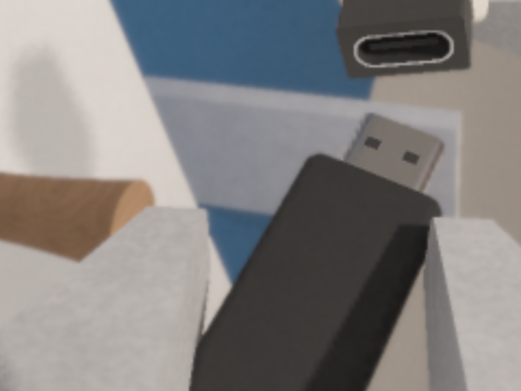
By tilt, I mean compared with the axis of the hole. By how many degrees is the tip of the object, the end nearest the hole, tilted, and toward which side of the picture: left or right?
16° to the right
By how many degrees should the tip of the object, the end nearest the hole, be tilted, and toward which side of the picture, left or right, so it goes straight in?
16° to the left
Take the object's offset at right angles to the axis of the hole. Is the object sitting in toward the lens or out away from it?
out
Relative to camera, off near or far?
Far
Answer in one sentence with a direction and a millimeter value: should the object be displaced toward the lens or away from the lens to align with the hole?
It should be displaced 3.4 mm toward the lens.
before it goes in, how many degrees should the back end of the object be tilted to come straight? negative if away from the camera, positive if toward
+10°
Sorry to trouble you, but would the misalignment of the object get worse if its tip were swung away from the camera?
No
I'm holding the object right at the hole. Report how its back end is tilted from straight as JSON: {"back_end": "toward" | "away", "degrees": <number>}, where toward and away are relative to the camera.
{"back_end": "away", "degrees": 10}
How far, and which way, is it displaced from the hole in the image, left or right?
1.1 mm right
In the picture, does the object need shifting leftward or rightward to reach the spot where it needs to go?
It needs shifting leftward.
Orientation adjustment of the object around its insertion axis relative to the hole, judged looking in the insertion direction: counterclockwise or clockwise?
counterclockwise
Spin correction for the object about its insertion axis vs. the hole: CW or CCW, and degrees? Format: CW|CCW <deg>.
CCW 17
